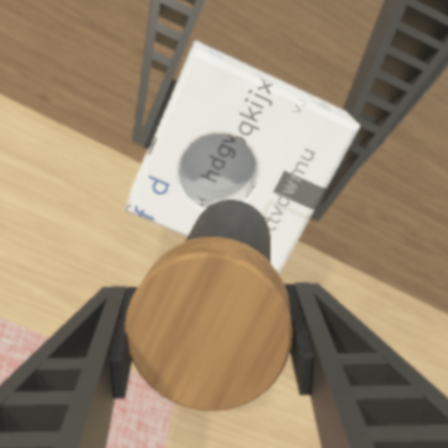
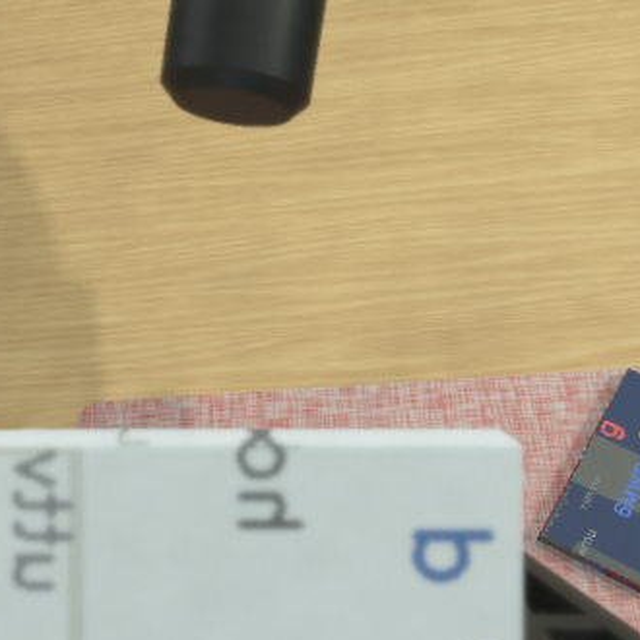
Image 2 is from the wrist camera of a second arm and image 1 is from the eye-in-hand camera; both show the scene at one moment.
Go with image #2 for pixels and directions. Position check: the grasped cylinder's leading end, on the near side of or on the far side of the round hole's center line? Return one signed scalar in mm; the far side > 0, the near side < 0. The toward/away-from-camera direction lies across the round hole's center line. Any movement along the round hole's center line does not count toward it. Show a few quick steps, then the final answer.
Image #2: leading end at (232, 108), round hole at (262, 437)
Image #1: leading end at (231, 236), round hole at (218, 173)
Let g be the gap along the axis, d the offset away from image #2's camera, and s the offset to the right in image #2
s ≈ -3.8 mm
In image #2 it looks 42.0 mm out along the axis: 1.0 g - 0.03 d = 42.0
In image #1 it looks 15.7 mm out along the axis: 0.29 g + 0.83 d - 0.49 s = 15.7
Solving: g = 42.1 mm, d = 2.0 mm
So: +2.0
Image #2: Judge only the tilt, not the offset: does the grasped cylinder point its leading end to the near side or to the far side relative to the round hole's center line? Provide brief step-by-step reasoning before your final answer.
Leading end at (232, 108)
10 mm back along its center line: (244, 27)
If it were straight, that would be at (232, 30)
The difference has a component of 4.0 px to the near side
At about 3.89 px/mm, that's 4.0 / 3.89 = 1.0 mm
Its tail end leans asin(1.0 / 10) = 6° that way, so its leading end points to the far side
So: Far side
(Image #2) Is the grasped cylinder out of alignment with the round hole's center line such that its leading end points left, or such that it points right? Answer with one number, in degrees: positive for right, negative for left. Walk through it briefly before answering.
Leading end at (232, 108)
10 mm back along its center line: (244, 27)
If it were straight, that would be at (232, 30)
The difference has a component of 12.3 px right
At about 7.89 px/mm, that's 12.3 / 7.89 = 1.6 mm
Its tail end leans asin(1.6 / 10) = 9° that way, so its leading end points left
So: -9
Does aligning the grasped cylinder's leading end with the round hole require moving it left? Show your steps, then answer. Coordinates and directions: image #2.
Leading end at (232, 108), round hole at (262, 437)
Gap along the axis ≈ 42.1 mm
Pushed straight in, it lands at (232, 438)
Its miss has a component of 30.3 px left
Scale that way ≈ 7.91 px/mm
Offset = 30.3 / 7.91 = 3.8 mm
So: No
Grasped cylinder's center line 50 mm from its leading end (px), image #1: (216, 300)
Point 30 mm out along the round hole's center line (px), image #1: (220, 206)
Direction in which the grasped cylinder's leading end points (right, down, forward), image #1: [0.09, -0.23, 0.97]
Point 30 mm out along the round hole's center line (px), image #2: (262, 197)
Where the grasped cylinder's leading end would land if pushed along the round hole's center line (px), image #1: (226, 184)
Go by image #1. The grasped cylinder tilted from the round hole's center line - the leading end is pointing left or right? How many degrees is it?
Right, 5°
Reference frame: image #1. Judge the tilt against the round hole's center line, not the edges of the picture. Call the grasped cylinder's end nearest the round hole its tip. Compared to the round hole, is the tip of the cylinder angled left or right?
Right.
